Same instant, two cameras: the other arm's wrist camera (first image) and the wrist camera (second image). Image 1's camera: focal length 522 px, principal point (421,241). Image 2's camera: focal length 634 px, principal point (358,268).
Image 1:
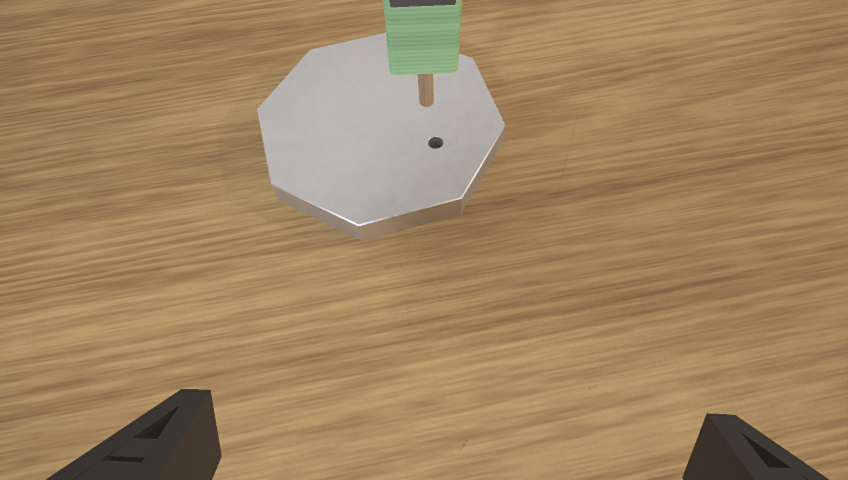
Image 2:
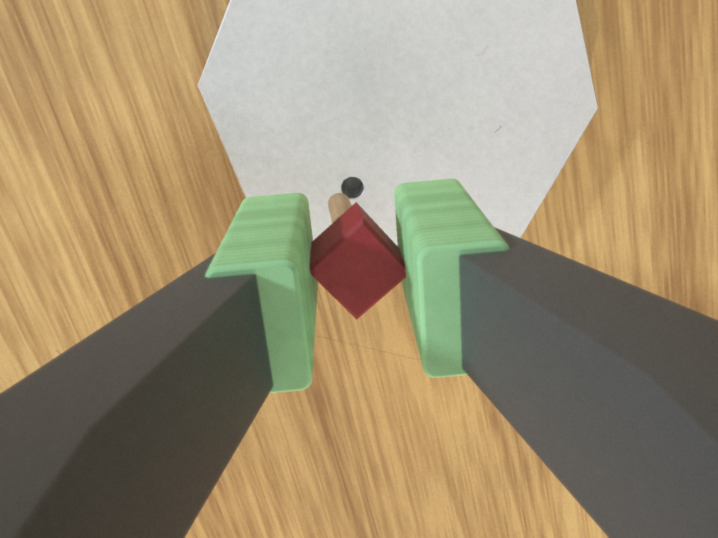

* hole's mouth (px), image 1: (435,142)
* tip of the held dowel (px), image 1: (426,102)
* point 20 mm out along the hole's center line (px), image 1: (435,96)
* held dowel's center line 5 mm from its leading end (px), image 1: (426,88)
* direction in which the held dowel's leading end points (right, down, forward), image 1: [0.05, 0.53, 0.85]
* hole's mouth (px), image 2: (352,188)
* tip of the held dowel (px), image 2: (338,203)
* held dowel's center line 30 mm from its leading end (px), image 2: (355,255)
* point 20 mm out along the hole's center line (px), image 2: (356,213)
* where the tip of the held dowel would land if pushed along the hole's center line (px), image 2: (337,177)
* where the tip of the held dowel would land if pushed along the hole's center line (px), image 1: (428,150)
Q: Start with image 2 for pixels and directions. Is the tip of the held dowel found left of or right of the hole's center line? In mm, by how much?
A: left, 3.1 mm
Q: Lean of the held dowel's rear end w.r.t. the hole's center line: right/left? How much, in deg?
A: right, 4°
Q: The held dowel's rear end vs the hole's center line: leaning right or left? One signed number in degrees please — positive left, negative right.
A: -4
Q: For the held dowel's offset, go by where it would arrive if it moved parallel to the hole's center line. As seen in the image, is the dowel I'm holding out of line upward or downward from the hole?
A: upward
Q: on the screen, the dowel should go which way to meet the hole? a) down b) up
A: a
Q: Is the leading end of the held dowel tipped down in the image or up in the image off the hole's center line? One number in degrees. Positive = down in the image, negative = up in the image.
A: 1
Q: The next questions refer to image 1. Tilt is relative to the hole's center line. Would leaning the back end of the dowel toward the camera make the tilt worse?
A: No
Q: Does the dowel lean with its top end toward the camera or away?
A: away
